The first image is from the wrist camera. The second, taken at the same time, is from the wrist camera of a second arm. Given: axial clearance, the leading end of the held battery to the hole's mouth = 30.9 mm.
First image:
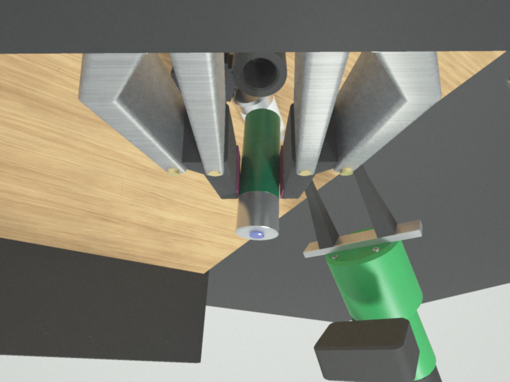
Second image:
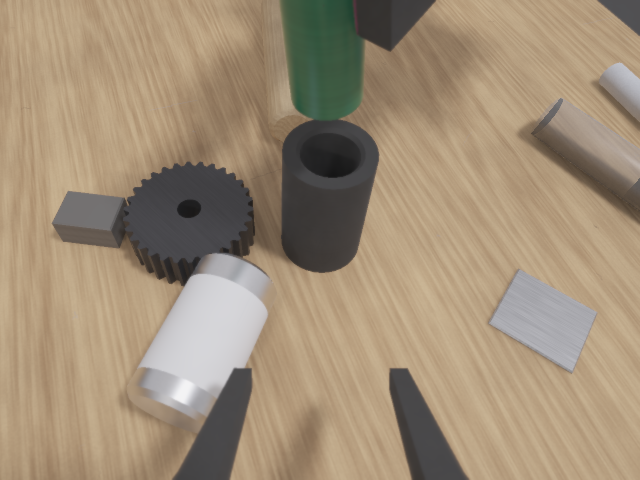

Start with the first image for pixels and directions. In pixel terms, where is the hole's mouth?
[259, 75]

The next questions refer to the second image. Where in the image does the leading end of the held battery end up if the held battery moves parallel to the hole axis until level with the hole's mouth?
[319, 167]

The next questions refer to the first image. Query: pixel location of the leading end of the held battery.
[262, 120]

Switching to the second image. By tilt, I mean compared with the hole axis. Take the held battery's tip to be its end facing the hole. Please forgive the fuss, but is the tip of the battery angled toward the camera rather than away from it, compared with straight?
No

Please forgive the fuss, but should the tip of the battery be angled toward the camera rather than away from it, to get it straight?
Yes

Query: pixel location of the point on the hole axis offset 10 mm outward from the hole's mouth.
[333, 130]

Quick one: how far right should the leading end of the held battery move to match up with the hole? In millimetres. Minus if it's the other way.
3

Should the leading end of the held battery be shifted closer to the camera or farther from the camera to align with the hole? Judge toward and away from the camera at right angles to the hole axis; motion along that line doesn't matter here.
farther

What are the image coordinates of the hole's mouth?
[330, 151]

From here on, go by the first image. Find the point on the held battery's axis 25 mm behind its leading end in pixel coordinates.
[260, 156]

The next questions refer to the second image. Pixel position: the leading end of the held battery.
[327, 94]

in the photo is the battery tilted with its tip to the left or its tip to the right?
right

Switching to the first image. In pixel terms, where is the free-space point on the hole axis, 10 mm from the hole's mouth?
[259, 85]

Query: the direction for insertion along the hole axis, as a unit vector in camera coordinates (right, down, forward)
[0.00, -0.83, 0.55]

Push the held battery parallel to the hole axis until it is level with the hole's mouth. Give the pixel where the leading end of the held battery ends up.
[262, 86]

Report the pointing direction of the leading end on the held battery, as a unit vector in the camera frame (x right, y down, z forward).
[0.05, -0.89, 0.45]
